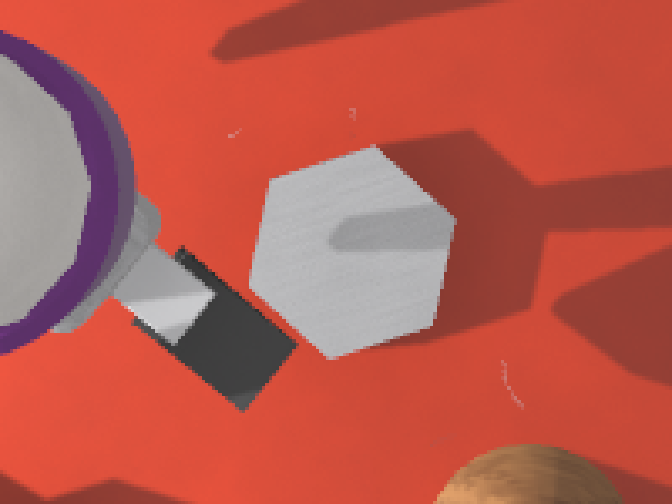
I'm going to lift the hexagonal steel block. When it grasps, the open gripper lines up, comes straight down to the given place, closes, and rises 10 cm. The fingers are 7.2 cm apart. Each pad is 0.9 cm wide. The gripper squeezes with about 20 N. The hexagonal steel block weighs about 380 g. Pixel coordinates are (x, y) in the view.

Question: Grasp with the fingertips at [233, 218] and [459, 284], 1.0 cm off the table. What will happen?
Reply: It's held firmly, and lifts cleanly.
